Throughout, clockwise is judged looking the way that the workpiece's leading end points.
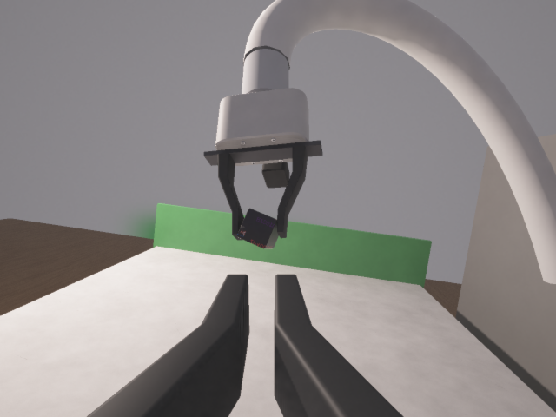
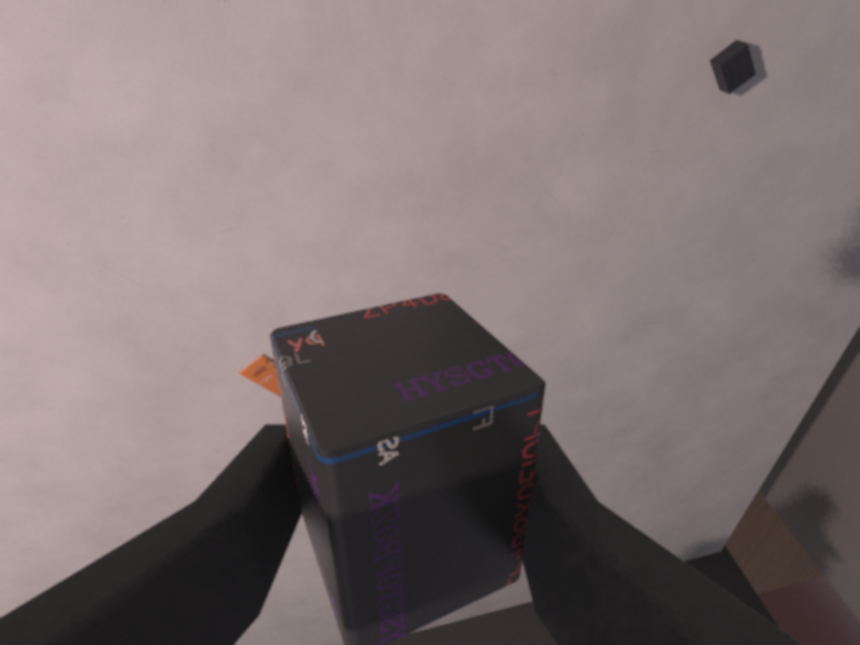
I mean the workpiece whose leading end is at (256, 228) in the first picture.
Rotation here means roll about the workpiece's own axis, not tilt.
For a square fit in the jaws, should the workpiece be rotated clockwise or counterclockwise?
clockwise
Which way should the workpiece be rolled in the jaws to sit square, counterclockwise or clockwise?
clockwise
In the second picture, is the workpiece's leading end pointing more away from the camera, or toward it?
away
